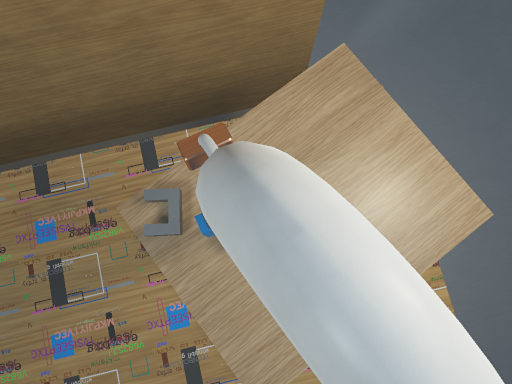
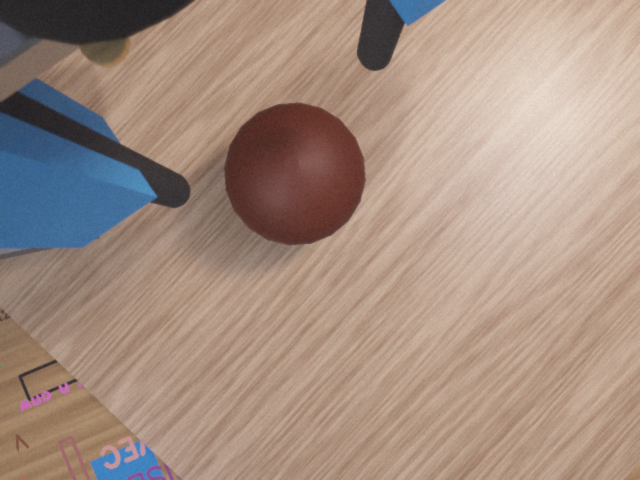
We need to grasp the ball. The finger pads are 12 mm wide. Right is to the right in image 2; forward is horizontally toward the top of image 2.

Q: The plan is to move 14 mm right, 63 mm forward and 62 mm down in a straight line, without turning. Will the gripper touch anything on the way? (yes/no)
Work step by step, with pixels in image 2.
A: Path of the gripper's tip: (273, 122) to (316, 14)
Height above the table: 112 mm to 51 mm
Nothing is in the way.
Answer: no
